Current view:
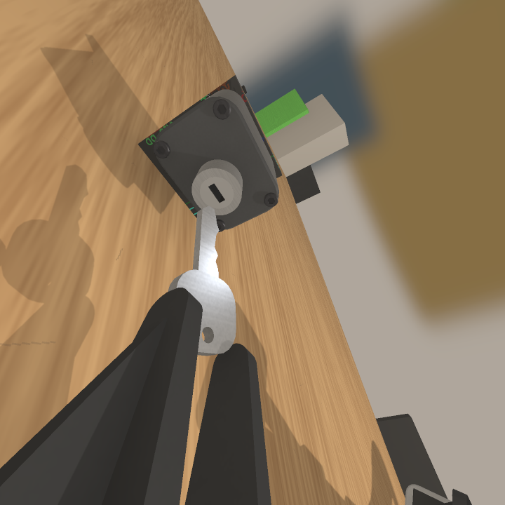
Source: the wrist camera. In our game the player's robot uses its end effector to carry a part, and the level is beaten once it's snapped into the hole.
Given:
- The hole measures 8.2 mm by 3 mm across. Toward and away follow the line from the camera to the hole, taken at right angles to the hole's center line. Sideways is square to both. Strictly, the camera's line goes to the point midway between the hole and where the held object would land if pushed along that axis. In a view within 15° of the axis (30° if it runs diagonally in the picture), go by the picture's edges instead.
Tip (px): [209, 209]
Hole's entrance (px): [216, 193]
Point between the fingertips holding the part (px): [211, 325]
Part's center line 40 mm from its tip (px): [203, 324]
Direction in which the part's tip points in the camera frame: [-0.06, -0.85, 0.52]
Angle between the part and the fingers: 21°
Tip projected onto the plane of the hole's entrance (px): [215, 190]

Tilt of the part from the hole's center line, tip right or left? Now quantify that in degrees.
Left, 11°

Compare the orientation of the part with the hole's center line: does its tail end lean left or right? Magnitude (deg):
Right, 11°

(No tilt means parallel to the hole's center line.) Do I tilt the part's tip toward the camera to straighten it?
No.

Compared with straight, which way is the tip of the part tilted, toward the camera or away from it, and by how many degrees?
Toward the camera, 18°

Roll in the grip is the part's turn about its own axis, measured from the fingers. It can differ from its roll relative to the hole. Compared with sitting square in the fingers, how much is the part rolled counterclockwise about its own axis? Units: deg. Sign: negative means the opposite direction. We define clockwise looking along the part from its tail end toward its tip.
11

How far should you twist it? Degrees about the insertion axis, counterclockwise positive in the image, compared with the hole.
-11
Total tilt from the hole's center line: 21°
